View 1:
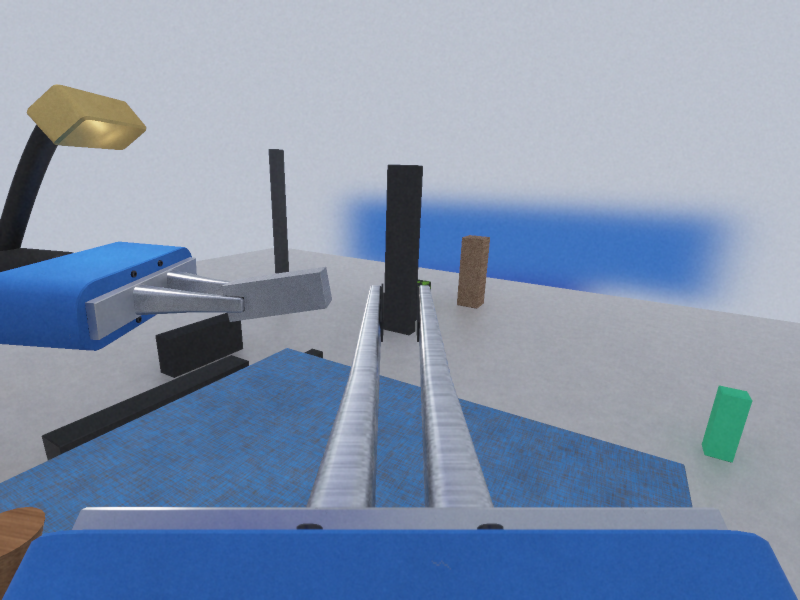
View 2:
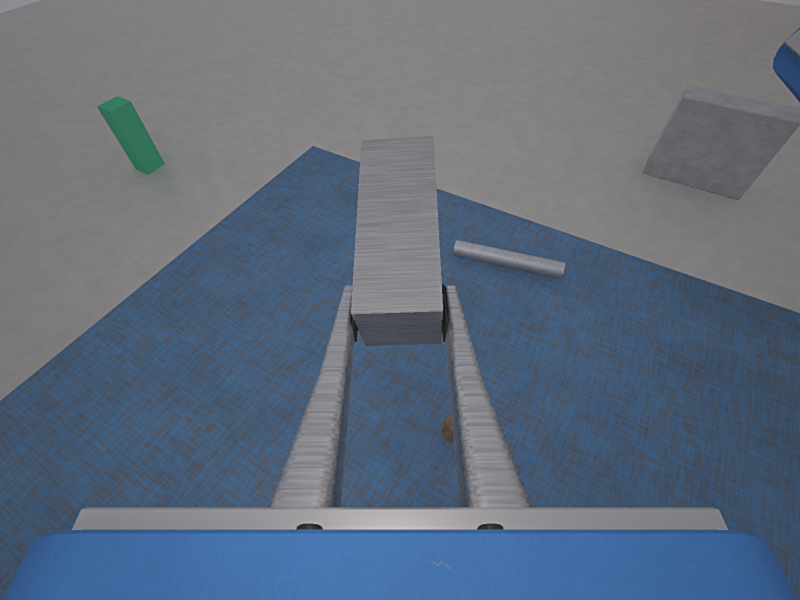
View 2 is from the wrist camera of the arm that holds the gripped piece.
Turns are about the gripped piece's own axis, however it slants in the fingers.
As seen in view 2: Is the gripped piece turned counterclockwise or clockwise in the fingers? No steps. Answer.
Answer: Counterclockwise
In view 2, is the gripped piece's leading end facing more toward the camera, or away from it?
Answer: Away
